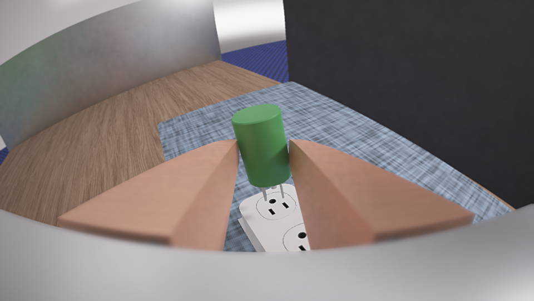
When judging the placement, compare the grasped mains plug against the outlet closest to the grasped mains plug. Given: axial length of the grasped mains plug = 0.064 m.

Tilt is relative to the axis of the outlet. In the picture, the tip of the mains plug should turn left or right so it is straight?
left
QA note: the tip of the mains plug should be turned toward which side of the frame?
Left
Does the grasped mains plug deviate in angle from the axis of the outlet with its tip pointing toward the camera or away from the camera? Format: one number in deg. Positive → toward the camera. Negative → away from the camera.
-1
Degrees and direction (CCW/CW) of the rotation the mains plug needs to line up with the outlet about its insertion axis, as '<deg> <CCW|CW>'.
26 CCW
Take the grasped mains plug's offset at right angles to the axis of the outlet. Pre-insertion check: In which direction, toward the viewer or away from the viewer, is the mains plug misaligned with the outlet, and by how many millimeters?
Toward the viewer, 9 mm
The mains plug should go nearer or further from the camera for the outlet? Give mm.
Further, 9 mm.
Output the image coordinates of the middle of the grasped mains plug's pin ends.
x=274, y=192
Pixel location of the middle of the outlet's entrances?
x=275, y=205
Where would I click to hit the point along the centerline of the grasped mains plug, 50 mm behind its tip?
x=260, y=132
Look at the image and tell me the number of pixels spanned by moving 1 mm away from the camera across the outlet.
0.8
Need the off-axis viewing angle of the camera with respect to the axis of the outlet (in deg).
48 deg
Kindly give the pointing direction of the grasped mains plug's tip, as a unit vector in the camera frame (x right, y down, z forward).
[0.19, 0.85, 0.49]
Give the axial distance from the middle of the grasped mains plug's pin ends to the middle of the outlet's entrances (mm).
20 mm
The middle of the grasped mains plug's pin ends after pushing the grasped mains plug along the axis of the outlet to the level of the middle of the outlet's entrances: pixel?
x=277, y=211
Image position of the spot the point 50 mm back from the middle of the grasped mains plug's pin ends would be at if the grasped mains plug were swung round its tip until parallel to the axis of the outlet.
x=262, y=131
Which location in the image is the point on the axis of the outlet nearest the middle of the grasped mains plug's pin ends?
x=272, y=186
